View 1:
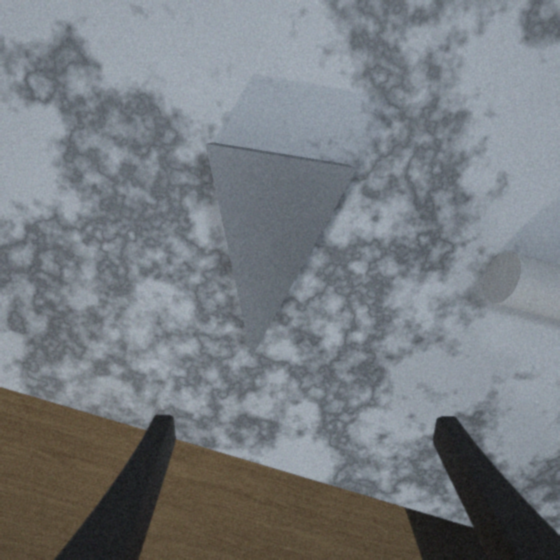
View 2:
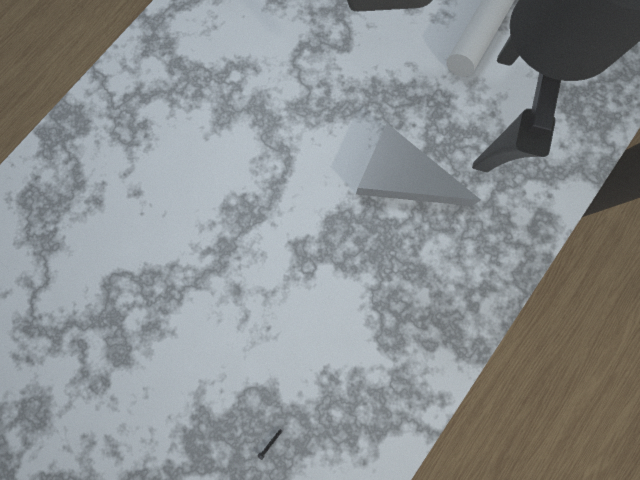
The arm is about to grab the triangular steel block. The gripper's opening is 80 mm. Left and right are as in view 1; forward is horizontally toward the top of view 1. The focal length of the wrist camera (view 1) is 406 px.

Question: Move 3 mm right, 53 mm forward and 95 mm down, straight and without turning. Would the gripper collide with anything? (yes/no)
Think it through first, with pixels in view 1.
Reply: Path of the gripper's tip: (305, 428) to (300, 202)
Height above the table: 133 mm to 38 mm
Nothing is in the way.
Answer: no

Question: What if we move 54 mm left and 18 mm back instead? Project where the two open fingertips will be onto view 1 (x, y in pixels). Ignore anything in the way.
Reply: (12, 474) and (261, 475)

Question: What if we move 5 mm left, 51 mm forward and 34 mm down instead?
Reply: (171, 236) and (404, 239)

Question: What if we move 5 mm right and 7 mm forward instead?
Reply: (190, 409) and (454, 411)

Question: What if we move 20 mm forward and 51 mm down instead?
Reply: (199, 300) and (395, 302)

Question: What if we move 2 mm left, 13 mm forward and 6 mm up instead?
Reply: (158, 406) and (441, 408)

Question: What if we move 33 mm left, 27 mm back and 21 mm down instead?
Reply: (107, 448) and (318, 449)

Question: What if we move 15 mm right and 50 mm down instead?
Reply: (237, 345) and (425, 346)

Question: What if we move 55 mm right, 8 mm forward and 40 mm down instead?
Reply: (335, 339) and (537, 341)
